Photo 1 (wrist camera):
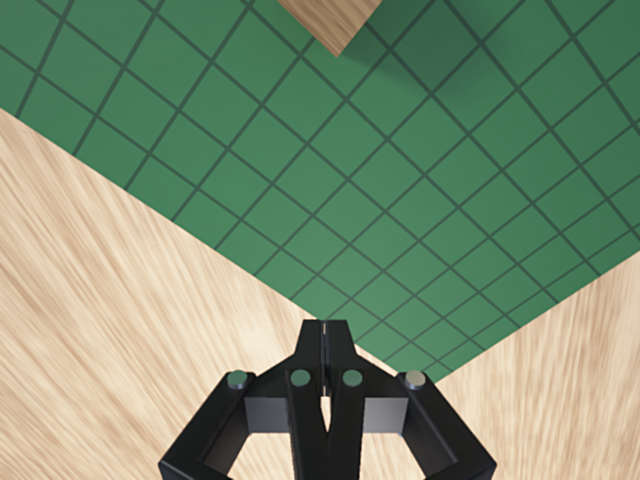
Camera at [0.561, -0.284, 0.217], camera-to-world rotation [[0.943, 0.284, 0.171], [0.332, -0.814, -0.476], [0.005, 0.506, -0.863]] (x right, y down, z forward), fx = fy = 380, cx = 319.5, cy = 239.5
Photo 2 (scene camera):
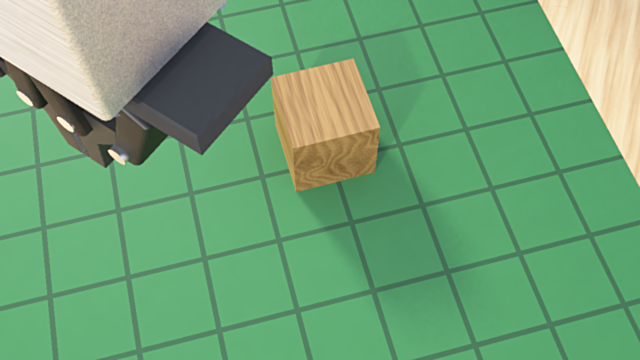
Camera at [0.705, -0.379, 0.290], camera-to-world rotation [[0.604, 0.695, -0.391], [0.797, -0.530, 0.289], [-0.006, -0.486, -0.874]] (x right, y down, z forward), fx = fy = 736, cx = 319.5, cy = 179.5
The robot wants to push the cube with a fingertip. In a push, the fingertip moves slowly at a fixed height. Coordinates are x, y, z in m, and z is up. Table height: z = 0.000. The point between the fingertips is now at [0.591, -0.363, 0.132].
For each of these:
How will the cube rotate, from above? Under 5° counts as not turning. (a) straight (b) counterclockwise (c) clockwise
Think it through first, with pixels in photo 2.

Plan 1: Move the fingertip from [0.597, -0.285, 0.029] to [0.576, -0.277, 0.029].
Center of mass: [324, 126]
Path: [348, 183] to [333, 139]
The line of the push goes through the center of mass.
That leaves almost no lever to turn it.
Answer: a
